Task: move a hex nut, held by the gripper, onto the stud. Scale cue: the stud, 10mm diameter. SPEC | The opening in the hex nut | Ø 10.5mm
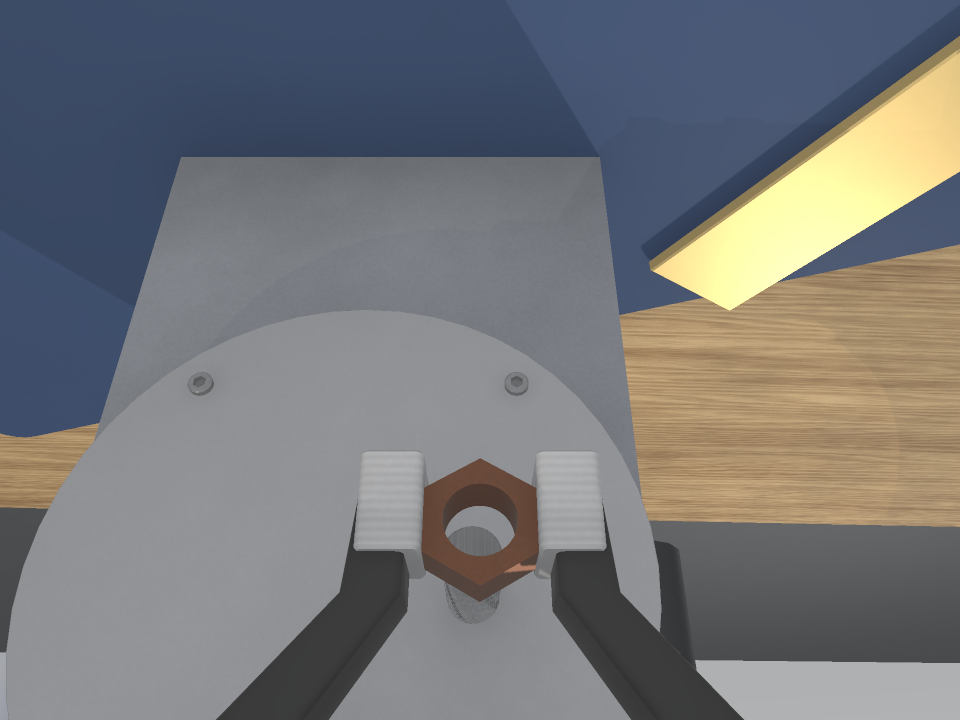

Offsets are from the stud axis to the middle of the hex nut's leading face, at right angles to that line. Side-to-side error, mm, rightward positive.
1.2 mm
